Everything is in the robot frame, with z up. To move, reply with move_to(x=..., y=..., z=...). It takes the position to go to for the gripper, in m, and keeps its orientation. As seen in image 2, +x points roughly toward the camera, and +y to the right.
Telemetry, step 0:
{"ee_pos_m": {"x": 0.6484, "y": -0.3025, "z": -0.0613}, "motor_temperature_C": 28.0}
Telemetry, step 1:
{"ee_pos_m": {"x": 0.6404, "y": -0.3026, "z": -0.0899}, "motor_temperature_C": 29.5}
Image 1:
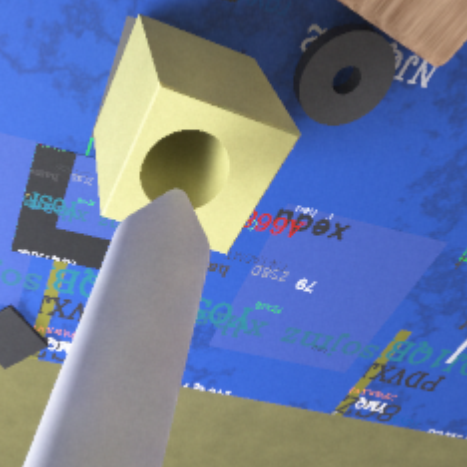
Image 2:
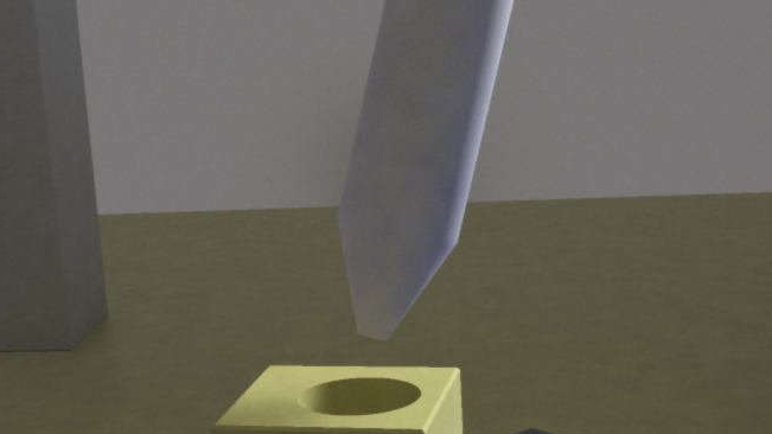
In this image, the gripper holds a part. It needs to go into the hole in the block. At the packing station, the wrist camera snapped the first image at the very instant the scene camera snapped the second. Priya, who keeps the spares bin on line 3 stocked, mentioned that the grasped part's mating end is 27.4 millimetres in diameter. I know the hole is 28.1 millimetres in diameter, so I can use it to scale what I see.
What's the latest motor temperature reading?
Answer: 29.5 C

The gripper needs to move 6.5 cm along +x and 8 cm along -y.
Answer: move_to(x=0.7054, y=-0.3826, z=-0.0899)
